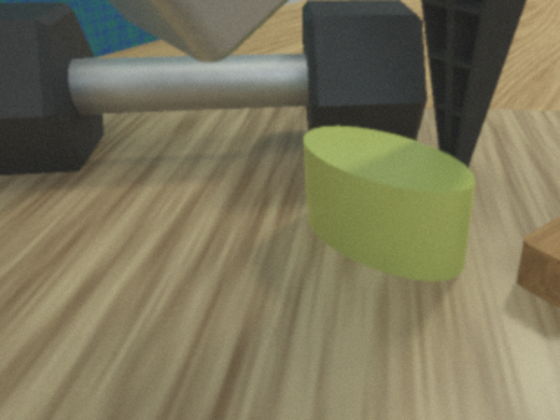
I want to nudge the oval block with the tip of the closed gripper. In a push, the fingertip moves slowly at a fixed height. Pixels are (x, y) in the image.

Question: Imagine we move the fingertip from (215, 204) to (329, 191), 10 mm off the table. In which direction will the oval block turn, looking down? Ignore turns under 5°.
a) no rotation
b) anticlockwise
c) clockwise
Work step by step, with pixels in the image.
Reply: In the image, it goes mostly right.
The center of mass is at (382, 198). Projected to the push's height, it's at (381, 213).
The push's line passes above the center of mass.
Pushing right, above the center of mass, turns it clockwise.
Answer: c
